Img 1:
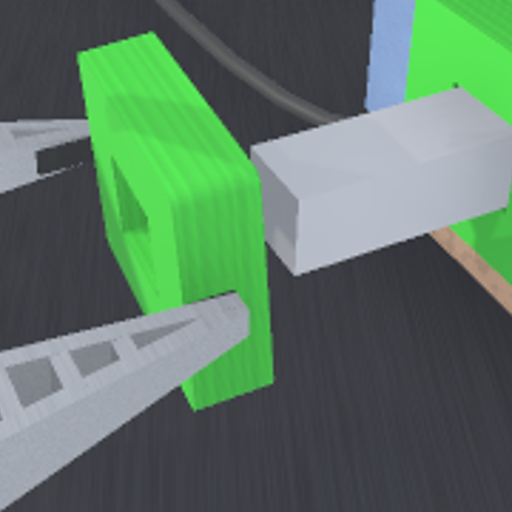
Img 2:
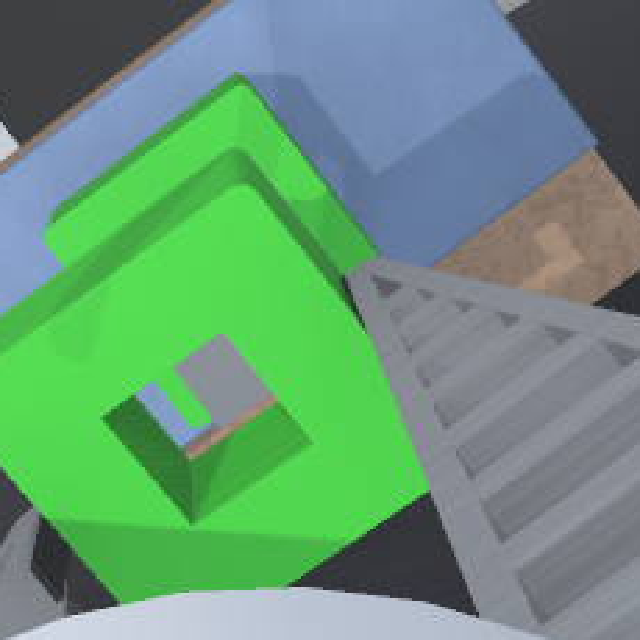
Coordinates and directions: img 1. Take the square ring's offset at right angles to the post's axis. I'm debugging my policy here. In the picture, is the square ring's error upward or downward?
Upward

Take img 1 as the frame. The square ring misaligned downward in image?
No

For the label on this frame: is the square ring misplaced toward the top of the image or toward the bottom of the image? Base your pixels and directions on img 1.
Top

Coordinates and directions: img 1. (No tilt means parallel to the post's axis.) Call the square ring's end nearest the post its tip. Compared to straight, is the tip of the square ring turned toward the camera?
Yes

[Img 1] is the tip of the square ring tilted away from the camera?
no

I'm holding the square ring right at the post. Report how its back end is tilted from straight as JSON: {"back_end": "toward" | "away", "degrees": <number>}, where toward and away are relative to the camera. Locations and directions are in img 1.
{"back_end": "away", "degrees": 6}
